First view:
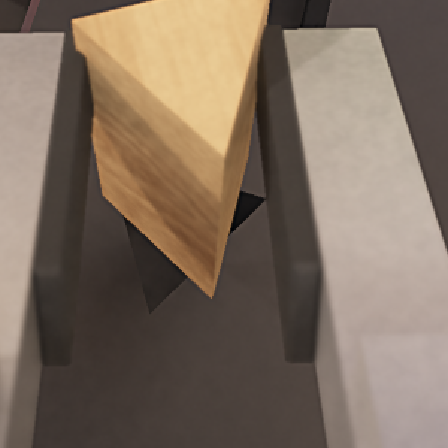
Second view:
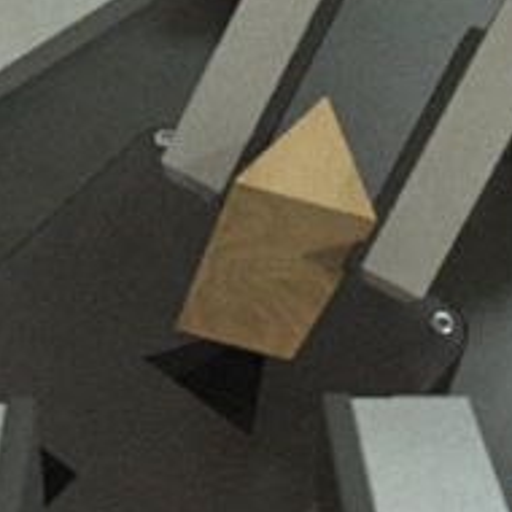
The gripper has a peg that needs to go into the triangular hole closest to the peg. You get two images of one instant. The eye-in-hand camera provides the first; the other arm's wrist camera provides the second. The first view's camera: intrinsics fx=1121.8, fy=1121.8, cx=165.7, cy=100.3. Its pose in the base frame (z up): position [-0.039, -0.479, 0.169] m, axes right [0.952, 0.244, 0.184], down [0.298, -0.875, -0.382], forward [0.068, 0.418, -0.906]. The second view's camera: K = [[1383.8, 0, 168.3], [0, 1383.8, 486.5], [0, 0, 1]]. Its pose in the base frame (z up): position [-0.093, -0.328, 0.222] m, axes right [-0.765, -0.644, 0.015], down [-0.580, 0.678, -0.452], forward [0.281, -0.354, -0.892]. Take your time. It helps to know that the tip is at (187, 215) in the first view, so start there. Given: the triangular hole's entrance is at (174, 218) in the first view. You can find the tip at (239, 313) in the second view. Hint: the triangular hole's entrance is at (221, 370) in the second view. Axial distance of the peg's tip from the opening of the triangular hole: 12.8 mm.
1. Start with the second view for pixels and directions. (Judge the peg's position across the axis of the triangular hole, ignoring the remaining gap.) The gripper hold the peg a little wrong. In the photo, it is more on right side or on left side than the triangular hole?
Right side
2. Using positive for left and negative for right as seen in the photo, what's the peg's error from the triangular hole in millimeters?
-2.0 mm
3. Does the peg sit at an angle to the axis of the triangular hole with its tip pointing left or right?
left
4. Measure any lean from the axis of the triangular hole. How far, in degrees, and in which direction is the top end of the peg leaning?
10° to the right
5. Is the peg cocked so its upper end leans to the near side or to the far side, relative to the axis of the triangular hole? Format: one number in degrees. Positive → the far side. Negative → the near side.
-7
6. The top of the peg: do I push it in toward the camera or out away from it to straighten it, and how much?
Out away from the camera, 7 degrees
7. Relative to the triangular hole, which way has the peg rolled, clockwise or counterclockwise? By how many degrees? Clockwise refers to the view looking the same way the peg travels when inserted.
counterclockwise, 29°
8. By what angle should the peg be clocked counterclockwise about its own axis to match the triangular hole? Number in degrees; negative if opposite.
-29
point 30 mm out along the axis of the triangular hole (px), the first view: (225, 142)
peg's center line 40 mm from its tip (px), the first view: (189, 68)
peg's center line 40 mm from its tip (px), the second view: (304, 181)
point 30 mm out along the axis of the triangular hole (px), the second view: (231, 264)
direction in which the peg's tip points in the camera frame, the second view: [-0.17, 0.32, 0.93]
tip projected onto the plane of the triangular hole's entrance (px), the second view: (235, 356)
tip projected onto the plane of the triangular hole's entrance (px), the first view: (168, 243)
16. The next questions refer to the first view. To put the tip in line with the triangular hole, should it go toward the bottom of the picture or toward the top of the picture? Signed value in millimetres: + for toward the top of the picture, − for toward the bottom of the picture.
+3.4
